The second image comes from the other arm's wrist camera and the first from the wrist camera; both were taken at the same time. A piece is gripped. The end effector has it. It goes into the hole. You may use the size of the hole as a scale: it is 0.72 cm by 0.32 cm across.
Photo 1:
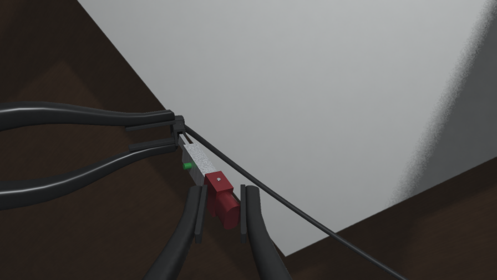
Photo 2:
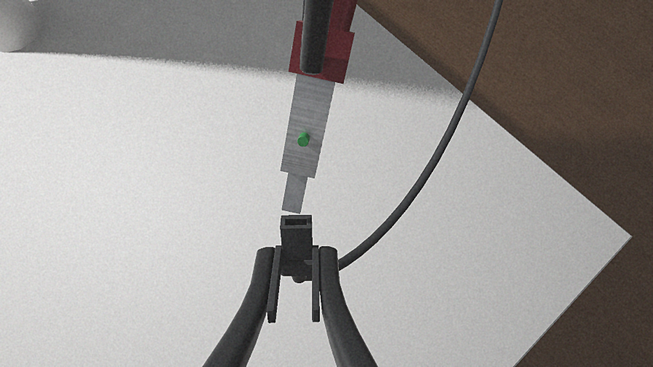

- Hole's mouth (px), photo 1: (180, 137)
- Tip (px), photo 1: (180, 138)
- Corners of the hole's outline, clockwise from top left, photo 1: (177, 132), (182, 131), (183, 142), (178, 143)
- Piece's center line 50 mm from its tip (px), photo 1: (215, 191)
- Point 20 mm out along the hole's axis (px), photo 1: (184, 150)
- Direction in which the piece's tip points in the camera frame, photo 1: [-0.50, -0.51, 0.70]
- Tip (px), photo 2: (291, 210)
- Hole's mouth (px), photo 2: (296, 221)
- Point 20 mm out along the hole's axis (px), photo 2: (293, 174)
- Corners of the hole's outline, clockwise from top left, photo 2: (285, 218), (306, 218), (306, 224), (285, 224)
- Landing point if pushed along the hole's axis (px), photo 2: (292, 222)
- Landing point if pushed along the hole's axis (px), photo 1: (179, 135)
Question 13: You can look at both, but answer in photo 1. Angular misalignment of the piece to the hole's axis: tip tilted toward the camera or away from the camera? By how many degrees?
Toward, 13.8 degrees
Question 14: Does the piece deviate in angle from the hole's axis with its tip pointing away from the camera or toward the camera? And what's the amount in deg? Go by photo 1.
Toward, 13.8 degrees
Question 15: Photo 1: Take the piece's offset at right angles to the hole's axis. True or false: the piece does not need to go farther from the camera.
False
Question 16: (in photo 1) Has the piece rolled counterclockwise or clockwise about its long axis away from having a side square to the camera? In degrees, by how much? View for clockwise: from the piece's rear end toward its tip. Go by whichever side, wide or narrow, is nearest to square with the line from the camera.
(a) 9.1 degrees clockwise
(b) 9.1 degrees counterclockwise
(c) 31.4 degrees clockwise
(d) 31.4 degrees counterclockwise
c
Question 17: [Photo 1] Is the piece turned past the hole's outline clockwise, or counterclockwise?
clockwise
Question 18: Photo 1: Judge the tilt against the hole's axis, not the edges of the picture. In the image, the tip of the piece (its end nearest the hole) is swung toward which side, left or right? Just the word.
left
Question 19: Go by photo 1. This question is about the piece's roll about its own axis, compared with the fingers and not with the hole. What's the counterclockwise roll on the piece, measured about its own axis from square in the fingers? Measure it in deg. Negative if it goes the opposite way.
-11.1
